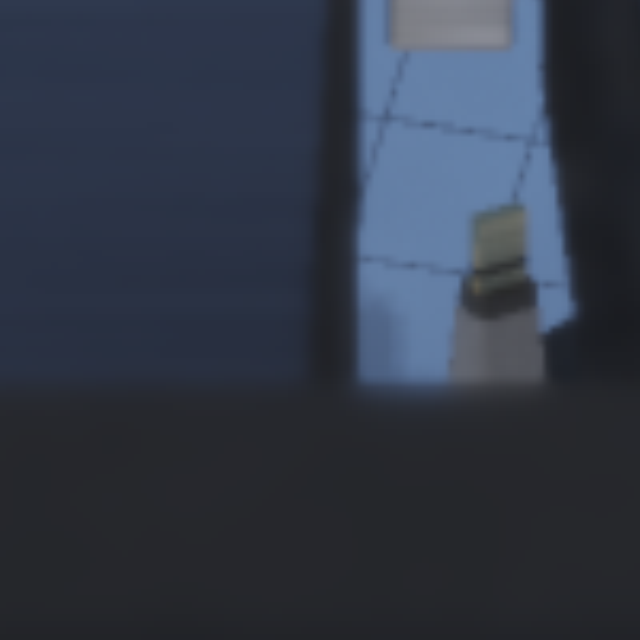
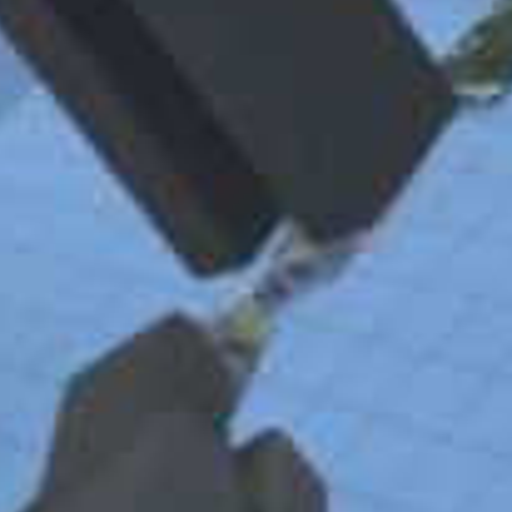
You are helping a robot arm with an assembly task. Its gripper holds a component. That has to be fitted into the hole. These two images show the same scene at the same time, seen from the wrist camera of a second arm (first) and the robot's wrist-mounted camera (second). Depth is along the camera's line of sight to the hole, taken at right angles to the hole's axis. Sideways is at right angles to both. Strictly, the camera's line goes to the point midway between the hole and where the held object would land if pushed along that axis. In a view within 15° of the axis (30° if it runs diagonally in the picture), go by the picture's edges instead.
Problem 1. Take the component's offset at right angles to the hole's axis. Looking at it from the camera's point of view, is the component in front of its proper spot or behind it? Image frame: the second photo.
front

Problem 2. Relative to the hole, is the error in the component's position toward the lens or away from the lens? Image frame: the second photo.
Toward the lens

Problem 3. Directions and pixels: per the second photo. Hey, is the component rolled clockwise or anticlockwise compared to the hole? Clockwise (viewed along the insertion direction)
clockwise

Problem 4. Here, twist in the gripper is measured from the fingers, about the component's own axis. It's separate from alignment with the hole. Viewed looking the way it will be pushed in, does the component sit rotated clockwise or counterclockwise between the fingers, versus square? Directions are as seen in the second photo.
clockwise

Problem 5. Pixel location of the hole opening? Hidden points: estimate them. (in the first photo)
(449, 35)

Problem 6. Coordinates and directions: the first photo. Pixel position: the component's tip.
(500, 211)

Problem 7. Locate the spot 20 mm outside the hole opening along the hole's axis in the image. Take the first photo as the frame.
(447, 322)

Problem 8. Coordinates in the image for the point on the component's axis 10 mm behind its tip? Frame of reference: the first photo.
(496, 351)

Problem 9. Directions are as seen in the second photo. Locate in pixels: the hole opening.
(299, 273)

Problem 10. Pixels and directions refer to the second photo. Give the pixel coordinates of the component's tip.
(261, 323)

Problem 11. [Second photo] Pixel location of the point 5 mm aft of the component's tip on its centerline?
(237, 357)

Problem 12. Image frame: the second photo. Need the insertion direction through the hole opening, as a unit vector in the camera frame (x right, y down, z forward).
[0.46, -0.61, 0.65]

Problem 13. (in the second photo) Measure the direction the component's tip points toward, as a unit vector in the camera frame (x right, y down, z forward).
[0.45, -0.62, 0.64]

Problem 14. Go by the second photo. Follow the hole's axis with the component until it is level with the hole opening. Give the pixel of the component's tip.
(309, 254)

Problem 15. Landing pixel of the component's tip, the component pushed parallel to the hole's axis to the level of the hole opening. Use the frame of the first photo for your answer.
(502, 48)

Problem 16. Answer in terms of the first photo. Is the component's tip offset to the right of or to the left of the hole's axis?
right

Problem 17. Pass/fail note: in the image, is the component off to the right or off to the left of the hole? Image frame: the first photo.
Off to the right
